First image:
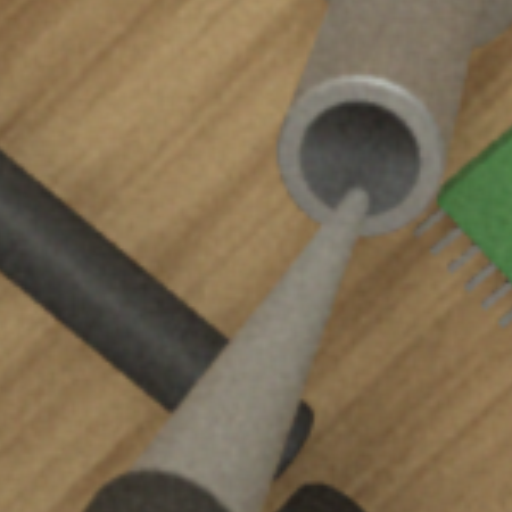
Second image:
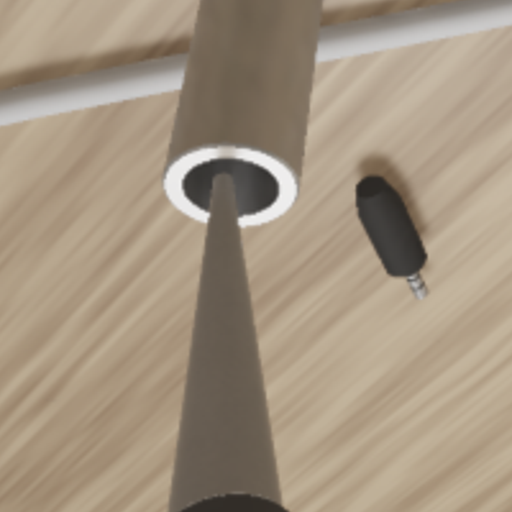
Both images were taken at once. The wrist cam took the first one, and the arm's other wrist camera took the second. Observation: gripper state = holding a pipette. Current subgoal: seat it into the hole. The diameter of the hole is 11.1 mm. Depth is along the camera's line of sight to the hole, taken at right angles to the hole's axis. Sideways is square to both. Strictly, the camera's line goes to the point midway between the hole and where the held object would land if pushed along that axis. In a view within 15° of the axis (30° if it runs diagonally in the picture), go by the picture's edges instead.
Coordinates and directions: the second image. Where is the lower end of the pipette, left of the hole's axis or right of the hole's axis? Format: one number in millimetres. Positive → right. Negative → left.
-1
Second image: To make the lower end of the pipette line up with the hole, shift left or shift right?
Right
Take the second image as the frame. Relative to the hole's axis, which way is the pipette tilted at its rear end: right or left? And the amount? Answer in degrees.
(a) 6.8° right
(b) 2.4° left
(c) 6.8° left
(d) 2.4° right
a
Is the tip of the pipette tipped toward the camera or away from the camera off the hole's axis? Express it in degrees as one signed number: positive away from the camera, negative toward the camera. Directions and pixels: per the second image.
5.7
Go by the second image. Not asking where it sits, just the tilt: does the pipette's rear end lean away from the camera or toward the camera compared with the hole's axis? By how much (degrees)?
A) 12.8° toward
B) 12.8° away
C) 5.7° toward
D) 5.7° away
C
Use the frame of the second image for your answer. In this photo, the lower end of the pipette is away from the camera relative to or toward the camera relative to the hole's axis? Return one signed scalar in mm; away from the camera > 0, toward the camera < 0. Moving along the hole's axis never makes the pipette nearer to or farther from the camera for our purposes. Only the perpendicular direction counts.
-3
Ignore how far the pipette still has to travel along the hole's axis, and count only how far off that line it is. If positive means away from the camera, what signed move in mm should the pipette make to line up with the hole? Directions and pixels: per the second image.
+3 mm
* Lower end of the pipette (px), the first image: (357, 199)
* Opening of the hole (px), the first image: (359, 158)
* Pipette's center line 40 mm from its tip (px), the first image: (201, 483)
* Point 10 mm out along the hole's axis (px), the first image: (343, 212)
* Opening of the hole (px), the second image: (231, 188)
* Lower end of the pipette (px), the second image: (223, 179)
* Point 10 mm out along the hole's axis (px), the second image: (220, 255)
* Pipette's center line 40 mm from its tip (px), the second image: (225, 470)
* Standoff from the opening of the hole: 1 mm
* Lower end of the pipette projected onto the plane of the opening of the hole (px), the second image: (224, 170)
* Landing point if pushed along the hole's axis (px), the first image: (359, 192)
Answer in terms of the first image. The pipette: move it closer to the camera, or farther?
Closer
